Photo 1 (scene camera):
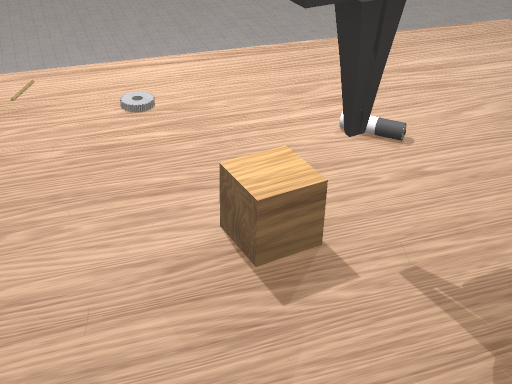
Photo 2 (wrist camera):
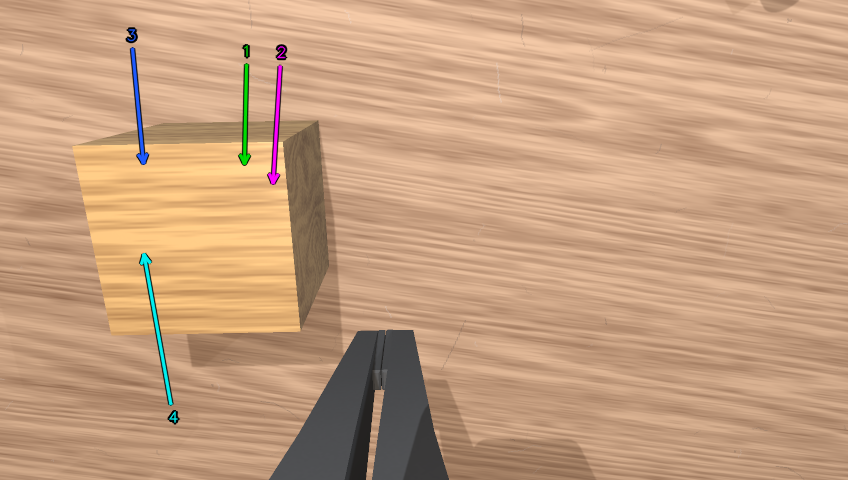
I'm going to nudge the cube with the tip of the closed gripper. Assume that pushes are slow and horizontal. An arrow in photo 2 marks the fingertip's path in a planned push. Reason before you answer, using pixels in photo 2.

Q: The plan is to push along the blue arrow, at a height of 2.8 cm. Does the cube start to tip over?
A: Center of mass: (225, 217)
Path: (132, 49) to (143, 162)
The push is 2.8 cm up, and the edge of the base is 3.2 cm past the center of mass.
Tipping takes table friction over about 1.1, and most tables have less.
Answer: No.
